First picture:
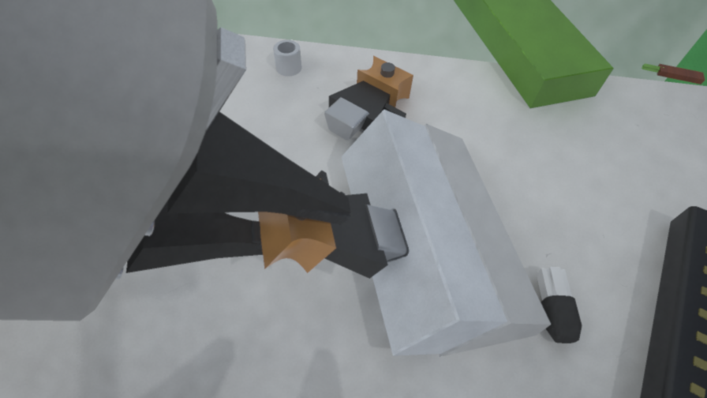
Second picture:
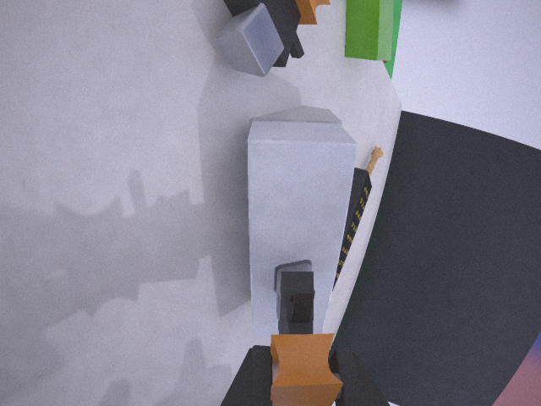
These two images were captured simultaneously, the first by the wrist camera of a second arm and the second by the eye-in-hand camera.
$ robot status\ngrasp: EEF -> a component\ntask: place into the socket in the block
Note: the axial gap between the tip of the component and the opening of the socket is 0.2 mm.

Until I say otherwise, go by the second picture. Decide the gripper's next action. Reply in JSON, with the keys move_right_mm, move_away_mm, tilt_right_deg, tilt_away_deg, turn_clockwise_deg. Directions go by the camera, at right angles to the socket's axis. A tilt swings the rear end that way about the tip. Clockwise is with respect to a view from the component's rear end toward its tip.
{"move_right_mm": -0.2, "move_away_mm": -0.3, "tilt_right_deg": 0, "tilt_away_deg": 0, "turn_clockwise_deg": 0}

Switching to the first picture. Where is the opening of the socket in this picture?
(390, 238)

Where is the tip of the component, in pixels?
(390, 238)

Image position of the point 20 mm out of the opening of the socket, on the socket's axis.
(355, 232)

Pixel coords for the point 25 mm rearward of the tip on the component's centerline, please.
(346, 230)

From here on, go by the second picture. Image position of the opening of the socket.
(292, 280)

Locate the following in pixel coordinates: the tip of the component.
(292, 280)

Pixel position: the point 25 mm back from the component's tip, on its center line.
(296, 325)

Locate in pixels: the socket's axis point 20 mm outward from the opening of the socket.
(294, 314)

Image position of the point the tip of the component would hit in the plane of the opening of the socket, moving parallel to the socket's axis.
(292, 280)

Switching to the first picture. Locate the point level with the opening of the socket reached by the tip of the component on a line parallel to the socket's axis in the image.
(391, 238)

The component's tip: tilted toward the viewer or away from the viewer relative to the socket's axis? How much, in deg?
0 degrees
